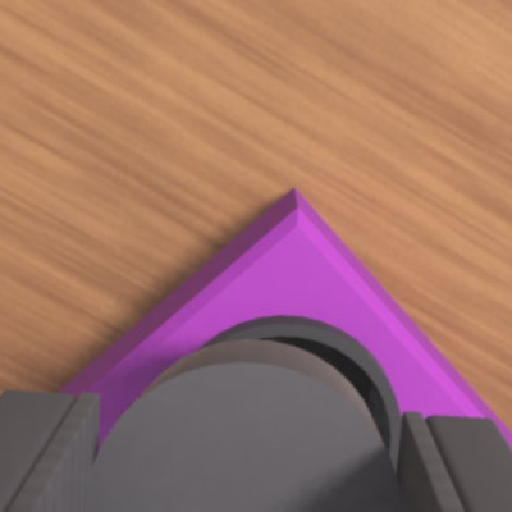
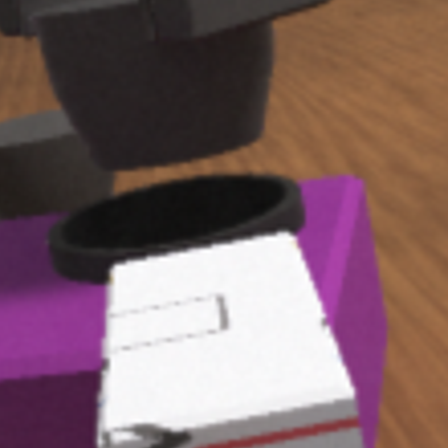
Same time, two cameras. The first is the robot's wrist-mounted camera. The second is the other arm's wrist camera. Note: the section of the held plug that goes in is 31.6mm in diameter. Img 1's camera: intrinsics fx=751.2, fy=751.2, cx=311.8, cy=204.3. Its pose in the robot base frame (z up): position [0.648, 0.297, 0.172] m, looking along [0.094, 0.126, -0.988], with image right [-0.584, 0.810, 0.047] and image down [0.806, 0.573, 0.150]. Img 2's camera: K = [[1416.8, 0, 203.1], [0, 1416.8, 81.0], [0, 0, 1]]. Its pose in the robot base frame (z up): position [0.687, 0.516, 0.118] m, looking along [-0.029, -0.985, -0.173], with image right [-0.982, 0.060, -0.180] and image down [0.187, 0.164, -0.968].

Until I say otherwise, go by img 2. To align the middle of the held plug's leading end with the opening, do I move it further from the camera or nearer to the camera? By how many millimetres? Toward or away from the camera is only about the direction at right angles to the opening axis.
5.8 mm nearer
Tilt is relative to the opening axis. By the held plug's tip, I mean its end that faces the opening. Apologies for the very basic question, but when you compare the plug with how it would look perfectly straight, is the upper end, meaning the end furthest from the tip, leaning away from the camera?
Yes
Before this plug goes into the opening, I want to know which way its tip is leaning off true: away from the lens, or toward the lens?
Toward the lens
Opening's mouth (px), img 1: [282, 440]
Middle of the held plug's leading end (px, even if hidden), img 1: [257, 428]
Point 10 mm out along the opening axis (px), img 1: [283, 475]
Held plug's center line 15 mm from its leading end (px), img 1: [249, 481]
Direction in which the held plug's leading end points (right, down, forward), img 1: [-0.01, -0.12, 0.99]
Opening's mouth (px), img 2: [173, 210]
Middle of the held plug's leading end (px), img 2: [179, 149]
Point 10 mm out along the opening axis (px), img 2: [160, 140]
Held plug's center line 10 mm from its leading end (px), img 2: [166, 79]
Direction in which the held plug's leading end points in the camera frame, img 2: [0.18, 0.98, 0.12]
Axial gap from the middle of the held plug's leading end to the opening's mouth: 7.0 mm
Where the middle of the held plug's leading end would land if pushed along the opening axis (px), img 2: [188, 196]
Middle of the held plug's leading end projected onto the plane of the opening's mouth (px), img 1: [259, 406]
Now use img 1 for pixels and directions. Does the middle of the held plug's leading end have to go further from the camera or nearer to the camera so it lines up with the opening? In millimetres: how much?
5.2 mm further
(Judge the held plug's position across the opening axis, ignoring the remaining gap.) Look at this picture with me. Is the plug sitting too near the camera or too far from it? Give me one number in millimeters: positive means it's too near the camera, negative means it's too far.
+5.2 mm
